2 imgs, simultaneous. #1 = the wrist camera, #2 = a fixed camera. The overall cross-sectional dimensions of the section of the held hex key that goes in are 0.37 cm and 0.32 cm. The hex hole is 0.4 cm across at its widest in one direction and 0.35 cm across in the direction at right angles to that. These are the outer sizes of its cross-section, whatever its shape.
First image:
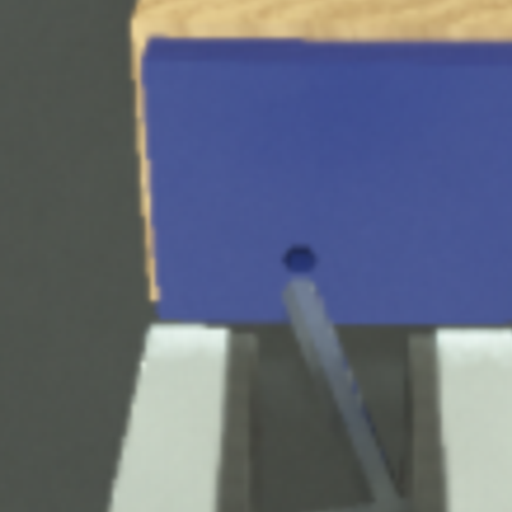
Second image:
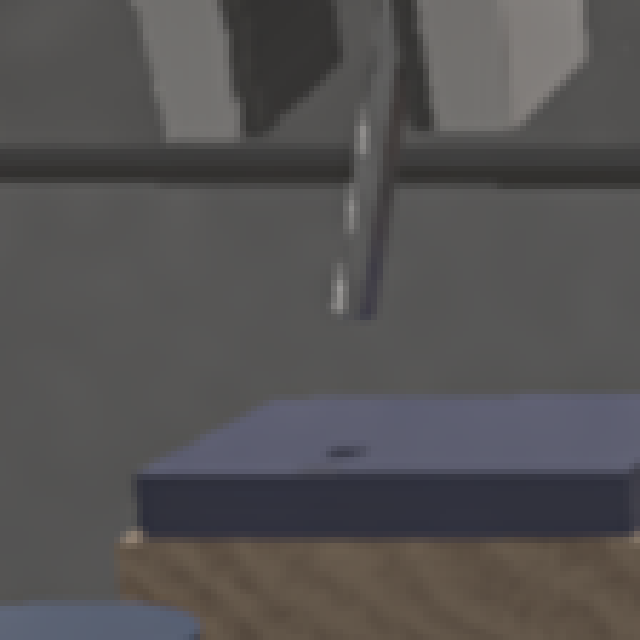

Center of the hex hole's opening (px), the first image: (300, 260)
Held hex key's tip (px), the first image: (299, 290)
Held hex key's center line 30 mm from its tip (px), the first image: (380, 497)
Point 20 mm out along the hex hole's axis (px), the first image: (295, 378)
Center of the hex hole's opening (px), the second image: (347, 452)
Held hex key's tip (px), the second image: (355, 314)
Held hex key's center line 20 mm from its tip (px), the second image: (388, 85)
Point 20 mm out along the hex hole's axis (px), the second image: (325, 217)
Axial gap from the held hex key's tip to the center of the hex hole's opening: 11.0 mm
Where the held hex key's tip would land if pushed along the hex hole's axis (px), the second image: (367, 442)
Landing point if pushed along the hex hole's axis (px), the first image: (301, 229)
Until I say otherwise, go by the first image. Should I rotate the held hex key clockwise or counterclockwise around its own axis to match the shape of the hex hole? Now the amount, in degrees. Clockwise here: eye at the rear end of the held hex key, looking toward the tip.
Can't tell exactly from this view: probably between 30.0 degrees clockwise and 9.0 degrees counterclockwise. A closer look or another angle would help.
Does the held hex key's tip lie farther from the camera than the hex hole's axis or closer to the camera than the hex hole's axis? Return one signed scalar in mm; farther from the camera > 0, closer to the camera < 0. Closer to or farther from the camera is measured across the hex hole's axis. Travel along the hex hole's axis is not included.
-4.0
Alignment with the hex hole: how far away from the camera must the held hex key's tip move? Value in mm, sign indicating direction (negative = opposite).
+4.0
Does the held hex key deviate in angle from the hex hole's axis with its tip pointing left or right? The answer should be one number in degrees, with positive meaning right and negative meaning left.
-14.1
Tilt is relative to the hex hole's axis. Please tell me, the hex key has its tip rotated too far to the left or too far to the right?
Too far to the left.
